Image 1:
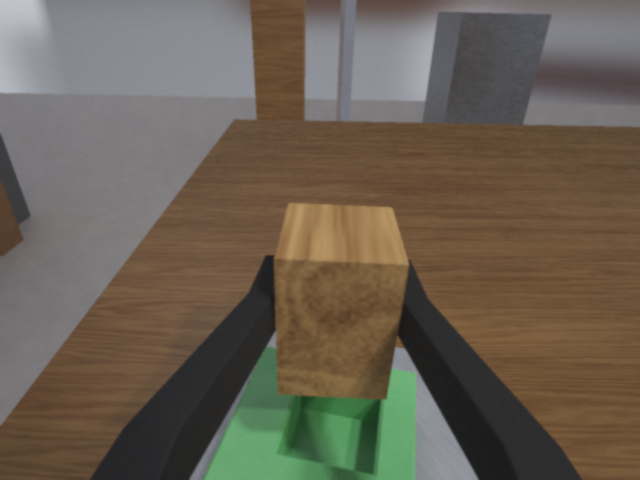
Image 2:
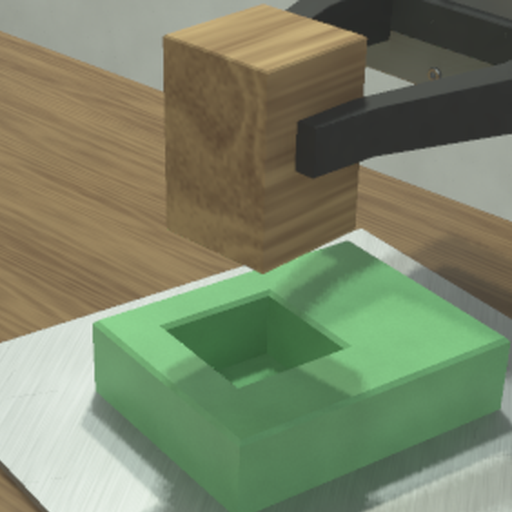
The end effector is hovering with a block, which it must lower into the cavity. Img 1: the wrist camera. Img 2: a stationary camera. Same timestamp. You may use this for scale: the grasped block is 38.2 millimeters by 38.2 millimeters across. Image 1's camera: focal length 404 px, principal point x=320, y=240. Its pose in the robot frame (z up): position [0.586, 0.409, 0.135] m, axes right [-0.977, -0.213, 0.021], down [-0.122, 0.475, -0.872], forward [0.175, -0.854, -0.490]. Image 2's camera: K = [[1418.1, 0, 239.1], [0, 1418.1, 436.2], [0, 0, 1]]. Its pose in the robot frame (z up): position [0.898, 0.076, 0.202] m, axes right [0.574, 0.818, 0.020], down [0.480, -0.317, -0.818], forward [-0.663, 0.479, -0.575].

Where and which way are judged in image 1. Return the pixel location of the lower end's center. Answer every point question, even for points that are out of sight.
x=332, y=357
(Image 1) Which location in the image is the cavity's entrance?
x=333, y=419
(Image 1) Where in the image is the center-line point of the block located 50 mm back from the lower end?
x=339, y=247
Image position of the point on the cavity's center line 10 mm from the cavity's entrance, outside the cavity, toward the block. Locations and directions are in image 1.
x=334, y=403
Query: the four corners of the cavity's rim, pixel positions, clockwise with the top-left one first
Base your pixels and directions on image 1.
x=301, y=376, x=382, y=391, x=373, y=472, x=276, y=450
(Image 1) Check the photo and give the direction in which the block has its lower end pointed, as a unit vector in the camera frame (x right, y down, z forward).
[-0.03, 0.87, 0.49]
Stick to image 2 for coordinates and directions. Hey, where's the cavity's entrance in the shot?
x=254, y=335
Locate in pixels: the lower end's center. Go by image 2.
x=260, y=231
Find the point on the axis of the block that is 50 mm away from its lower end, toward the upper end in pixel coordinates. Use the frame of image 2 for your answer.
x=264, y=61
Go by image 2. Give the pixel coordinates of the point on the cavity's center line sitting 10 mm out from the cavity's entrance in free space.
x=255, y=307
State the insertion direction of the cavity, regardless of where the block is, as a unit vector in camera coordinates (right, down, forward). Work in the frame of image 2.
[-0.02, 0.82, 0.57]
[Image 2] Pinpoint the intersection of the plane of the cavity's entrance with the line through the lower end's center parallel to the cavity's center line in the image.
x=257, y=338
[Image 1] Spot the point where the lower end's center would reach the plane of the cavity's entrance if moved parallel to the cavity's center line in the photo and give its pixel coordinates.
x=329, y=417
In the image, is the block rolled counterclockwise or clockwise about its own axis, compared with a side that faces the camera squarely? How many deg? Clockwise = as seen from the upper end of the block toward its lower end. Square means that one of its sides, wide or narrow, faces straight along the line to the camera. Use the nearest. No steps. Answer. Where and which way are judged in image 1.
counterclockwise, 2 degrees
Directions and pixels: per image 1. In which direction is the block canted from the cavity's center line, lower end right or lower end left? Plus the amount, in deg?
left, 1 degree
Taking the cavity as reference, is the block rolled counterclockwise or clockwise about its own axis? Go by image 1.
counterclockwise
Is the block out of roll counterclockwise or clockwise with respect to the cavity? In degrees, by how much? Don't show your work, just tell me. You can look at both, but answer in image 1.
counterclockwise, 10 degrees
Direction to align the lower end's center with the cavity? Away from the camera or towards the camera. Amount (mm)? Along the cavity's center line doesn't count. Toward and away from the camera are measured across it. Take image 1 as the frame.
0 mm
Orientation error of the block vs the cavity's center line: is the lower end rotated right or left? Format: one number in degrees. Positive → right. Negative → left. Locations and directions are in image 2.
1
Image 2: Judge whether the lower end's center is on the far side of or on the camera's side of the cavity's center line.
camera's side
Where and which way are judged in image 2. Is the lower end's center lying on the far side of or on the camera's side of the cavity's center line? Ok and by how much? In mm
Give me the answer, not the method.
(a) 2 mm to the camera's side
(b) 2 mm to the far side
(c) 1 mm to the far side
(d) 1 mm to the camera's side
a
